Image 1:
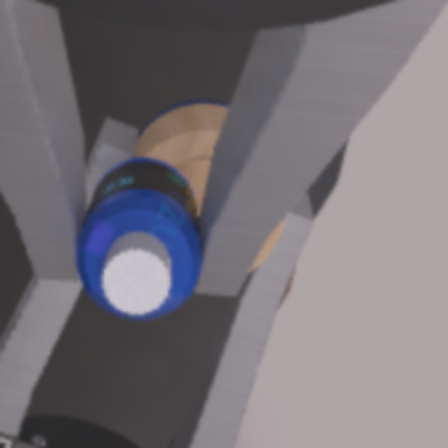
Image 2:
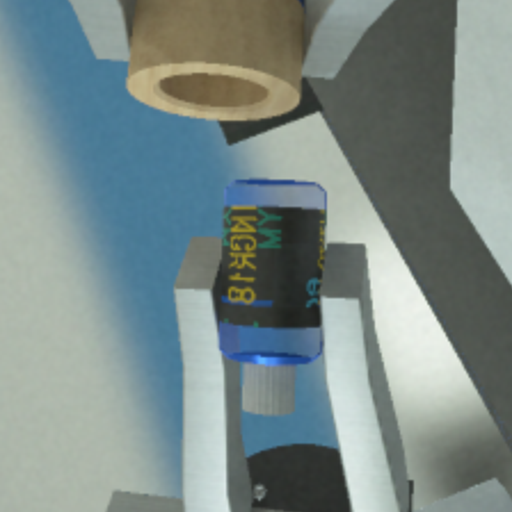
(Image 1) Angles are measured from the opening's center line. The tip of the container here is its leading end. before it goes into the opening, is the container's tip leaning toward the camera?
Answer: no

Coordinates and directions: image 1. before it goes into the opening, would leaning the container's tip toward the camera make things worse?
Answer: no

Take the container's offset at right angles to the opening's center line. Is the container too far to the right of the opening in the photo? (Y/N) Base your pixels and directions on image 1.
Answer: N

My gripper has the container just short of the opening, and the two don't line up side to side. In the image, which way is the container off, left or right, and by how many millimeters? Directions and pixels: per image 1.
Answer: Left, 15 mm

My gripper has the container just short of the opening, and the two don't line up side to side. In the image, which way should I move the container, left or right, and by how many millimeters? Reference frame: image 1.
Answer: Right, 15 mm

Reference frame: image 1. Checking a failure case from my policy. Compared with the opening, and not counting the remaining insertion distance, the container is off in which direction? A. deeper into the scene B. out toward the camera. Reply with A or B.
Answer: B

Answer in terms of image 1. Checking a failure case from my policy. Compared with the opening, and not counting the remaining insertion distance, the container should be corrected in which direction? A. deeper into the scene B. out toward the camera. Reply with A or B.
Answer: A
